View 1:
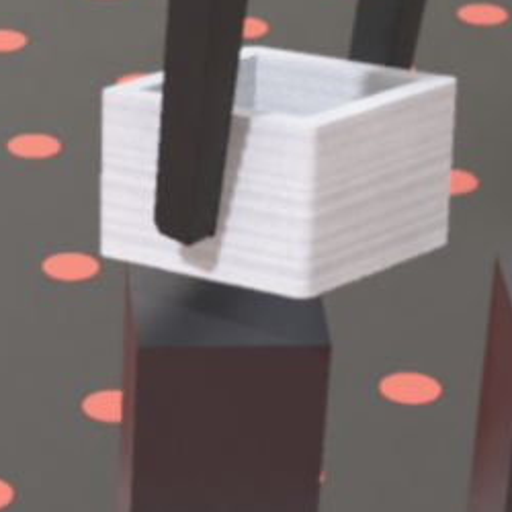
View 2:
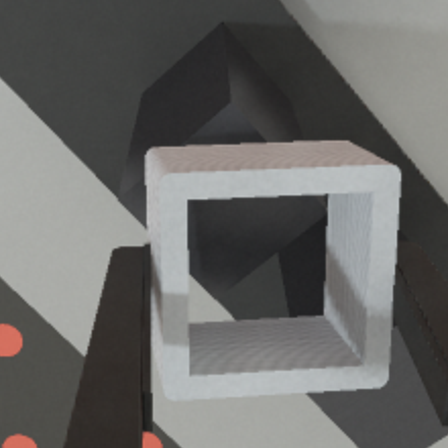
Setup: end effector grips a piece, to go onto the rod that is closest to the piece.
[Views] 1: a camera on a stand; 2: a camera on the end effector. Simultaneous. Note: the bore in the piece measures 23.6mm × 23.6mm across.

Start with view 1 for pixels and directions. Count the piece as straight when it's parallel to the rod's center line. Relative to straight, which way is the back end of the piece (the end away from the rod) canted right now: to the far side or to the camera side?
Far side
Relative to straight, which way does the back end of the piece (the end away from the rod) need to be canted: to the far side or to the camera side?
Camera side
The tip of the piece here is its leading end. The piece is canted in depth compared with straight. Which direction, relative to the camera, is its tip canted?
Toward the camera
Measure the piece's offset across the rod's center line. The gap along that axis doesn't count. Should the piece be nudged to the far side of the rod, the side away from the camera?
No
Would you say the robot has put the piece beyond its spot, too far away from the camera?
Yes
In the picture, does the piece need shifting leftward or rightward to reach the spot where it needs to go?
It needs shifting leftward.
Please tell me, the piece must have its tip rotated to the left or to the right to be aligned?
To the left.
